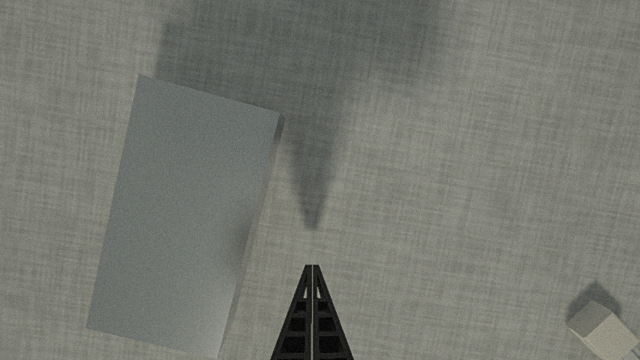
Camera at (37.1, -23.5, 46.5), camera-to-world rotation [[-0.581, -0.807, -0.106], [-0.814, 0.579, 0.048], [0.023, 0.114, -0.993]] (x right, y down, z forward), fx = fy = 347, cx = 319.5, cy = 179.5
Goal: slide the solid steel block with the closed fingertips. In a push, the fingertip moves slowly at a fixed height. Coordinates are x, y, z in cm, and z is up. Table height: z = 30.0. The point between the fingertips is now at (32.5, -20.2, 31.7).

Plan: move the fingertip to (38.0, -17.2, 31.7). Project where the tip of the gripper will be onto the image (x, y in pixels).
(178, 209)

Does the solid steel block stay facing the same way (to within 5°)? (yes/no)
yes
